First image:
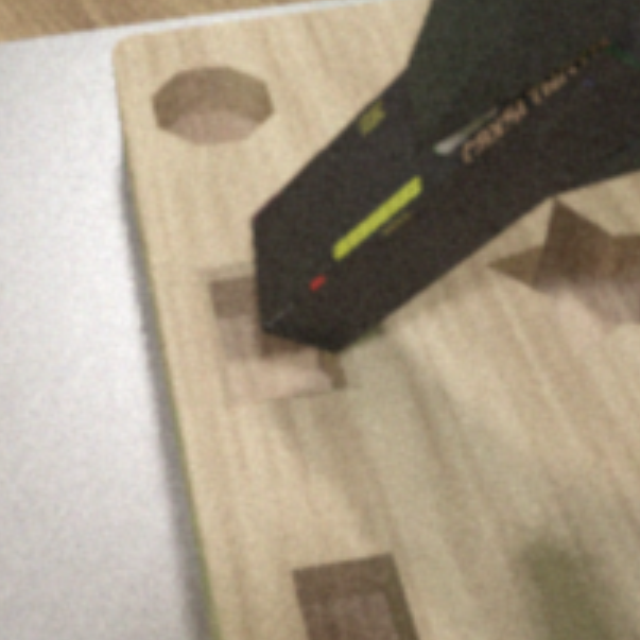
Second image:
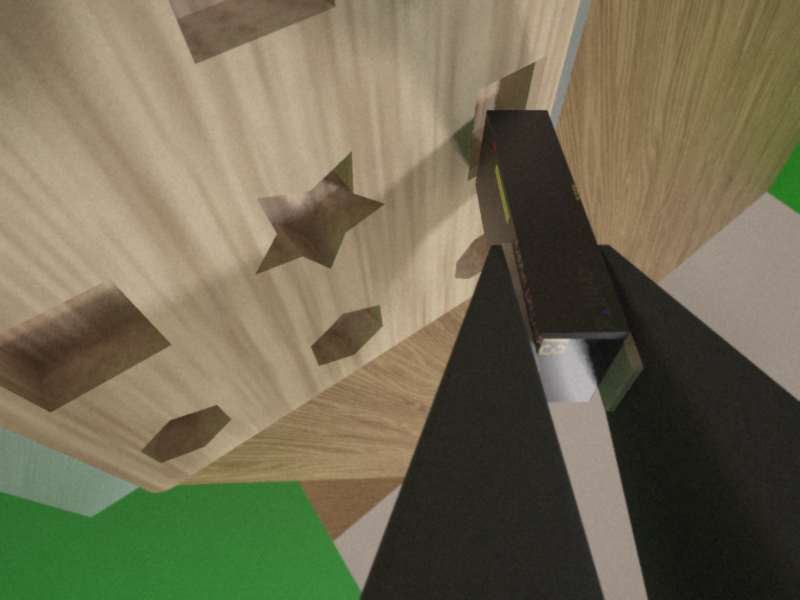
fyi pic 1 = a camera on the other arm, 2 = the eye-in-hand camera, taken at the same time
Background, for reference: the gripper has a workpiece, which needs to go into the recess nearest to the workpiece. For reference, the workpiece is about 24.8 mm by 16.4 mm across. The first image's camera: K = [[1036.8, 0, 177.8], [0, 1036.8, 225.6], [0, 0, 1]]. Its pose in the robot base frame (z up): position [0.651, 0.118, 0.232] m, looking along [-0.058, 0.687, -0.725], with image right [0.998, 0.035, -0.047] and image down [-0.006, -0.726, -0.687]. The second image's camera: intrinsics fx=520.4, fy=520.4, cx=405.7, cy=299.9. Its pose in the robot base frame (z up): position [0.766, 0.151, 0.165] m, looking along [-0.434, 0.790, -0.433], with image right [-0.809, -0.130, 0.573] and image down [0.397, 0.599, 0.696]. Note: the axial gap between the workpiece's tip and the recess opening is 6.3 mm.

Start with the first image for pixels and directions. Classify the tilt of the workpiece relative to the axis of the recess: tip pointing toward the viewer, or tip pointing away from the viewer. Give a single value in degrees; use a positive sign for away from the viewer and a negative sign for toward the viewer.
1
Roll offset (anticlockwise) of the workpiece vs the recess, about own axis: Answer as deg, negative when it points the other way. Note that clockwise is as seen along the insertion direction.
-6
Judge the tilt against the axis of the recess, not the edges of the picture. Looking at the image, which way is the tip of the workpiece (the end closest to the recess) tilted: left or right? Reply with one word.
left
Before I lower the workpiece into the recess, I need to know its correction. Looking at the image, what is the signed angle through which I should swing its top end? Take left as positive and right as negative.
34°
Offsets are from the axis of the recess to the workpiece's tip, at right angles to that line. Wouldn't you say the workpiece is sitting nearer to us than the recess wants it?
No
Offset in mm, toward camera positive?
-3.8 mm
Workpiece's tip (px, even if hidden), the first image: [289, 287]
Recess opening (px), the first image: [274, 324]
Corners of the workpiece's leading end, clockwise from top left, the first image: [250, 224], [315, 247], [330, 352], [261, 331]
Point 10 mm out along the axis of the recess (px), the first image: [275, 289]
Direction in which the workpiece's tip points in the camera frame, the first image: [-0.52, 0.54, 0.66]
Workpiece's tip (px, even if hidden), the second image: [508, 148]
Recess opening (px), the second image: [504, 122]
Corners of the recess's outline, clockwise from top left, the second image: [482, 94], [540, 64], [523, 146], [473, 173]
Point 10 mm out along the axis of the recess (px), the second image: [527, 142]
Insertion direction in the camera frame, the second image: [-0.57, -0.70, 0.43]
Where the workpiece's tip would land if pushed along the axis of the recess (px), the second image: [494, 136]
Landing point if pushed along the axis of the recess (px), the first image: [288, 309]
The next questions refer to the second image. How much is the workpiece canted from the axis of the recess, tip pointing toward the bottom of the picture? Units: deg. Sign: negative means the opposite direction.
-18
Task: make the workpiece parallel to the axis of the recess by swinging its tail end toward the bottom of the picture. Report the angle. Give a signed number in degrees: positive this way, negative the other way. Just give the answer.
-18
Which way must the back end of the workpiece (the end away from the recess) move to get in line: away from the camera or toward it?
Away from the camera
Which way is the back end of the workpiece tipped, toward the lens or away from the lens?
Toward the lens
